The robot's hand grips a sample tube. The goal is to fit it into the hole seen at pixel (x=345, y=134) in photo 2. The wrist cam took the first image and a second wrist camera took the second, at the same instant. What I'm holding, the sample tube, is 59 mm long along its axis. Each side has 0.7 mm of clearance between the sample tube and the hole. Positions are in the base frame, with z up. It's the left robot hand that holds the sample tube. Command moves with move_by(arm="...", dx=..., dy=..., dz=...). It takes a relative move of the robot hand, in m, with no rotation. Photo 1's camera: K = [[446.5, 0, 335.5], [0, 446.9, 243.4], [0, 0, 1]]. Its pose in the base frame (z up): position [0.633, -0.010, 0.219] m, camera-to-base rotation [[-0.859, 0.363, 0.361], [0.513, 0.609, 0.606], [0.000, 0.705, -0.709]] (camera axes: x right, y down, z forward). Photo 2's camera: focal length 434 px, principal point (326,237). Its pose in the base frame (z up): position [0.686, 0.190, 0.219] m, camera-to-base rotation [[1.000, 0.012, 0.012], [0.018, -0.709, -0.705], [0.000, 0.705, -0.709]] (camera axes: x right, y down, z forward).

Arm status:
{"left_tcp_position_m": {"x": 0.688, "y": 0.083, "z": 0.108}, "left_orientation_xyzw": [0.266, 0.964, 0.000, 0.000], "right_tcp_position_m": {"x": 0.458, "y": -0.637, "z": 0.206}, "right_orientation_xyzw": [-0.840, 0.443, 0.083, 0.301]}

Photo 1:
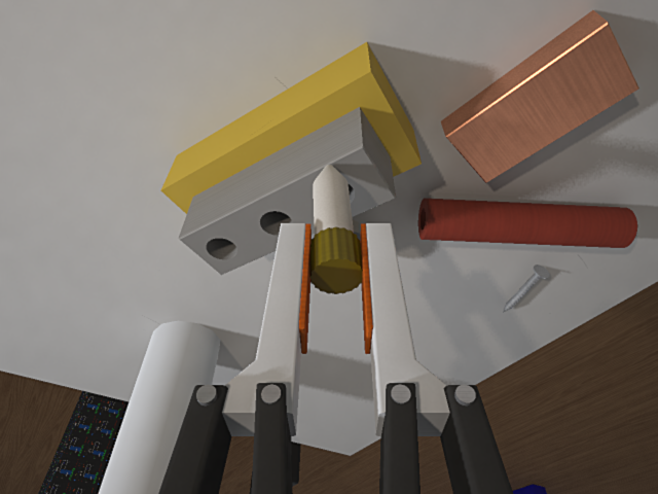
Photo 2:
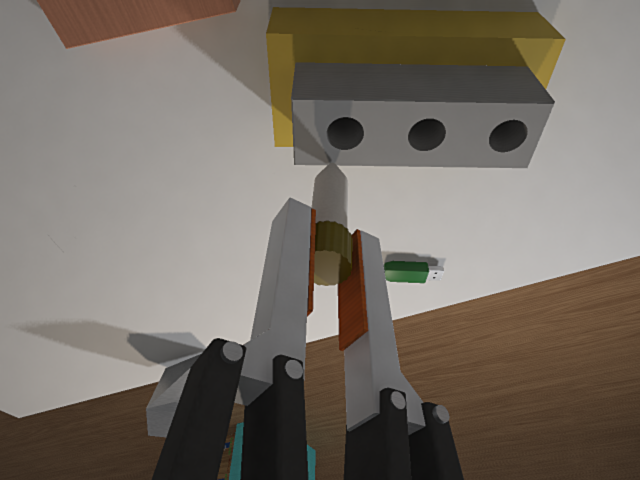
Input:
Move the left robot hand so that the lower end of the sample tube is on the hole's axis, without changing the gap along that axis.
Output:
move_by(arm="left", dx=0.005, dy=0.015, dz=0.000)

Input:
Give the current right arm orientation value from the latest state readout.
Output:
[-0.840, 0.443, 0.083, 0.301]

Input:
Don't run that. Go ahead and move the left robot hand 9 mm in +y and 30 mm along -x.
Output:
move_by(arm="left", dx=-0.030, dy=0.009, dz=0.000)
